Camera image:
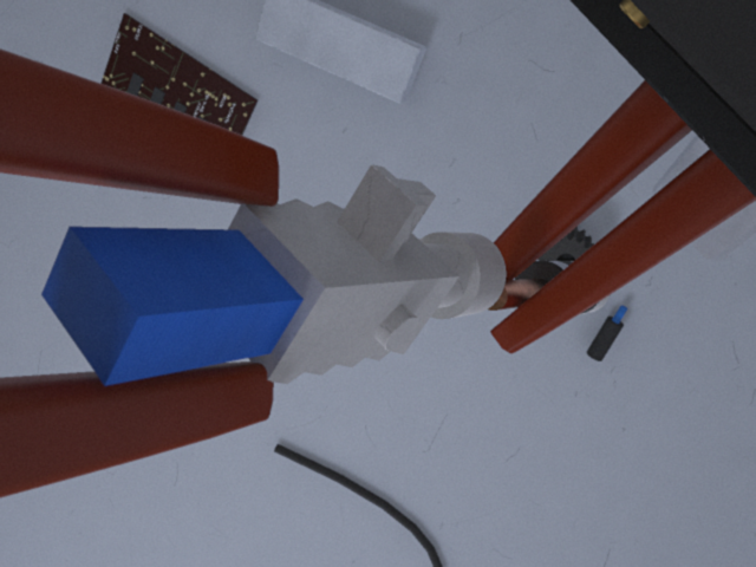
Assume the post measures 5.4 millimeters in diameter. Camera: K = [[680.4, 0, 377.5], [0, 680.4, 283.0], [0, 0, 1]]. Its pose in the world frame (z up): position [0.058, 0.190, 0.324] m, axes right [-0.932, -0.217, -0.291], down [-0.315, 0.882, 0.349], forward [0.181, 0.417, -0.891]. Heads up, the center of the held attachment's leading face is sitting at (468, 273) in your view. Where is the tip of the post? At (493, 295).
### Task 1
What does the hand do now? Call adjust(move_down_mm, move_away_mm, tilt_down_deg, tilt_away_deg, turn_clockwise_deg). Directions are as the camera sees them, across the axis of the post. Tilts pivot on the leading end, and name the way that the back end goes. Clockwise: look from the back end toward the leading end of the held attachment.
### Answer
adjust(4.1, 0.1, -2, -4, 0)
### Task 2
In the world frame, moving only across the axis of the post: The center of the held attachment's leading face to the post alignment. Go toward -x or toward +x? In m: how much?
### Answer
-x, 0.0014 m
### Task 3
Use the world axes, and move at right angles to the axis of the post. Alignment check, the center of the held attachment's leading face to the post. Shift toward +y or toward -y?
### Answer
+y
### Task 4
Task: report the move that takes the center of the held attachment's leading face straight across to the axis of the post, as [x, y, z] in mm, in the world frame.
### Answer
[-1.4, 3.6, 1.4]
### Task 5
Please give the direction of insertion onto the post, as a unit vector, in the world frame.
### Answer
[-0.32, 0.23, -0.92]
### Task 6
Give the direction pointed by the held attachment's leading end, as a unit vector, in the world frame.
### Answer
[-0.36, 0.18, -0.92]
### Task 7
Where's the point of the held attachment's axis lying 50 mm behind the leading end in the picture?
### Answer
(253, 291)
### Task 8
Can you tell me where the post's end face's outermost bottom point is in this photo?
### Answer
(494, 310)
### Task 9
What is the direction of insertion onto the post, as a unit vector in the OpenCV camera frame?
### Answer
[0.51, -0.02, 0.86]
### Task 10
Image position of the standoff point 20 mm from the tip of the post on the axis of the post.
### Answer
(445, 300)
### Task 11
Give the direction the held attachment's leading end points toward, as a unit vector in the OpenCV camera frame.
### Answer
[0.57, -0.05, 0.82]
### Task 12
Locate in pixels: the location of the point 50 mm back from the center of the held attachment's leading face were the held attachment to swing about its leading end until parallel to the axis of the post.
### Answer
(275, 276)
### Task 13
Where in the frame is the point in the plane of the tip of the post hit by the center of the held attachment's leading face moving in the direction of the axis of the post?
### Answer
(492, 272)
